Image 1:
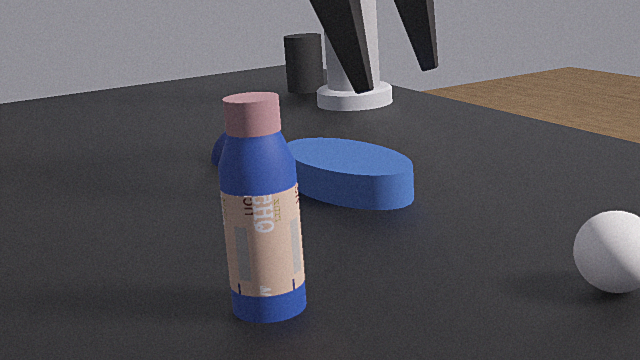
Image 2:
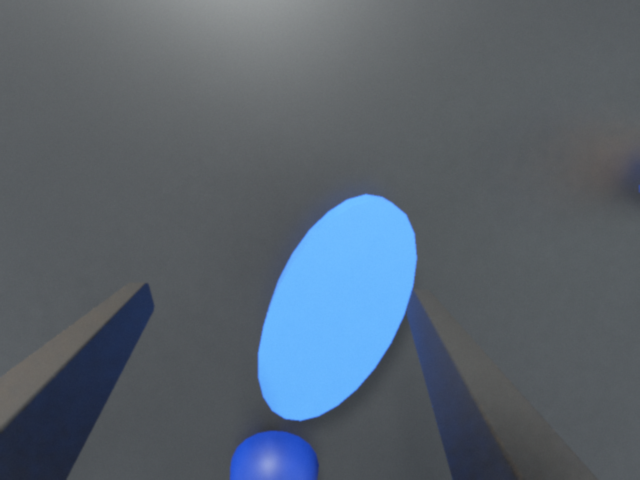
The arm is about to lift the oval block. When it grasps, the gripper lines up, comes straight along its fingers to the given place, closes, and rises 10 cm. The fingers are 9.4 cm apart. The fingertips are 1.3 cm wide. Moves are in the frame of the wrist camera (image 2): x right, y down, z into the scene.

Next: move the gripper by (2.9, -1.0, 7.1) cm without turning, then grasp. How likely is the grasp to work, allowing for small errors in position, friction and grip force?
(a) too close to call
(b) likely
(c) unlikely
b

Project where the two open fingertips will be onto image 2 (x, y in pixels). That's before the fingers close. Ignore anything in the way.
(265, 257) and (425, 262)

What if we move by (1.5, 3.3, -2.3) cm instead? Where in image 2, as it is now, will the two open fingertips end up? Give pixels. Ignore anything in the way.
(162, 420) and (479, 424)

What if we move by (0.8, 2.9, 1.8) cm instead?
(193, 358) and (417, 362)
